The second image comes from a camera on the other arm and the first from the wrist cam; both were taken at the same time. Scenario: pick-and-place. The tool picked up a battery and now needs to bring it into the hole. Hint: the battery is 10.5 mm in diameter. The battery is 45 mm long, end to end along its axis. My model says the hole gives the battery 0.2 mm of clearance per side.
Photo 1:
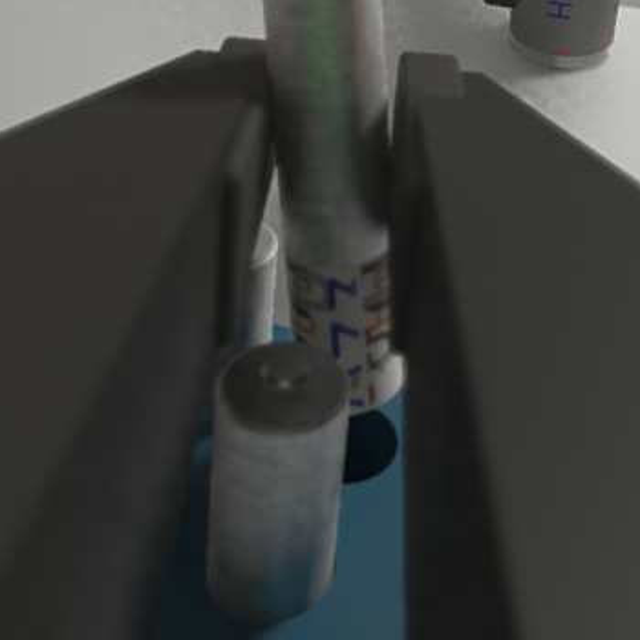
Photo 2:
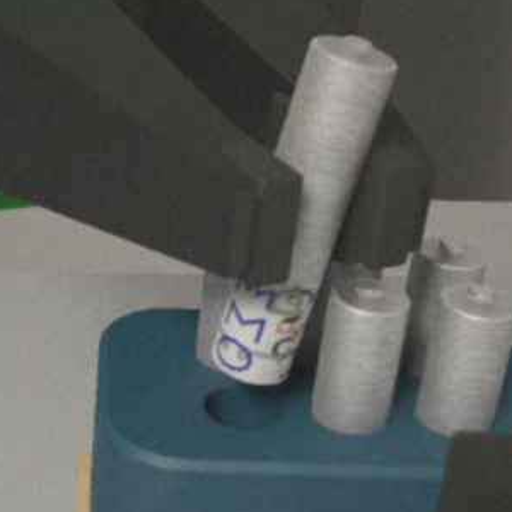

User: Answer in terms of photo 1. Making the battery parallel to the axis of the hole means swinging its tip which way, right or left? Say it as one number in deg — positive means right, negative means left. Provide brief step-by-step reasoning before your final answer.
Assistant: Tip at x=349, y=382
30 mm back along its center line: x=328, y=89
If it were straight, that would be at x=377, y=99
The difference has a component of 50.5 px left
At about 11.14 px/mm, that's 50.5 / 11.14 = 4.5 mm
Its rear end leans asin(4.5 / 30) = 9° that way, so its tip points right
Answer: -9
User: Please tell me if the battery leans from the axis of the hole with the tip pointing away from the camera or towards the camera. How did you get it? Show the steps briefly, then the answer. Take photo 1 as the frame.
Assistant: If it were straight, the battery would be seen about 50° from end-on
It's seen about 55° from end-on
Its rear end leans 55 - 50 = 5° away from the camera, so its tip points towards the camera
Answer: towards
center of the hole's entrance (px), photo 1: x=344, y=439
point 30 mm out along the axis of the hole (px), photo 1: x=370, y=169
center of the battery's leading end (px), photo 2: x=248, y=364
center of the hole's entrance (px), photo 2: x=243, y=408
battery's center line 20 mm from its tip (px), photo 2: x=293, y=232
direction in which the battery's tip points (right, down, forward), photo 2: [-0.25, 0.85, 0.46]
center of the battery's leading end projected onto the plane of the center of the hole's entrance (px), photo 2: x=242, y=407
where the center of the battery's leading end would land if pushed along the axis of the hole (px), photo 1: x=344, y=440
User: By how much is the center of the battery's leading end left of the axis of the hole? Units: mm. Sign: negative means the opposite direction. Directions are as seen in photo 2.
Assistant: 0.0
